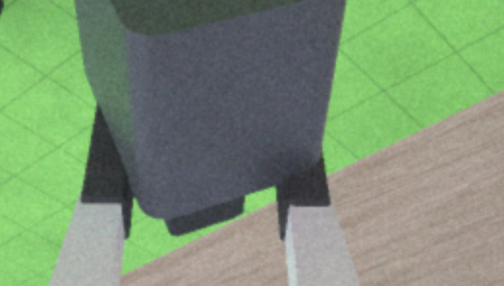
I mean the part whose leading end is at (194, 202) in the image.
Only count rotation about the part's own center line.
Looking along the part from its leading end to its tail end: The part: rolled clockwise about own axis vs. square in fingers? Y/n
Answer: yes

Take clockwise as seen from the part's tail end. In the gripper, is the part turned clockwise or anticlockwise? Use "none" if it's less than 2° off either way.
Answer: anticlockwise
